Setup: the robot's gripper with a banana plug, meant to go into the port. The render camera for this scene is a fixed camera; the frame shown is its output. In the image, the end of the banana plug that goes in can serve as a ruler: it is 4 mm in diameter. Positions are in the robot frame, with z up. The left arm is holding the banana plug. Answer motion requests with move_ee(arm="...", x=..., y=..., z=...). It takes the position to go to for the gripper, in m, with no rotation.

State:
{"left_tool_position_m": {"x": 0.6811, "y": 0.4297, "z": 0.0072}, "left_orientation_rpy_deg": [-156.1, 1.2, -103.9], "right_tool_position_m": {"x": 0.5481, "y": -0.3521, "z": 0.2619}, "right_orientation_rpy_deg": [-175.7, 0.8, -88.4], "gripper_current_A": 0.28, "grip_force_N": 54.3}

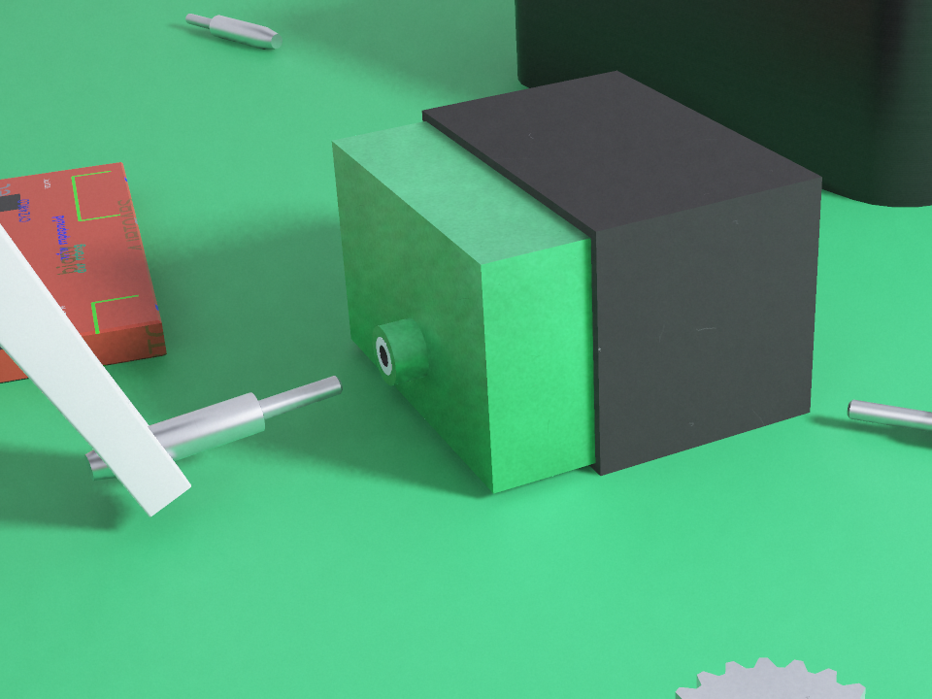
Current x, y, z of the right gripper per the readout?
{"x": 0.5481, "y": -0.3521, "z": 0.2619}
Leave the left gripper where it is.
move_ee(arm="left", x=0.6811, y=0.4297, z=0.0072)
